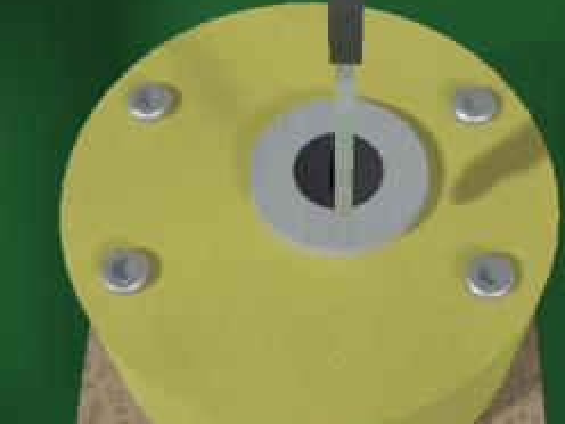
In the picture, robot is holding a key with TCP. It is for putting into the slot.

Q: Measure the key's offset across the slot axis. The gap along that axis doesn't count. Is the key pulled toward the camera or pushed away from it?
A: pulled
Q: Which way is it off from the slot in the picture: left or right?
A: Right
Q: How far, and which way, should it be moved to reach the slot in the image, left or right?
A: 0.7 mm left
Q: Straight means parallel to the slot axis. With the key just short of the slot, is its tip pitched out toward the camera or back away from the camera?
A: Out toward the camera
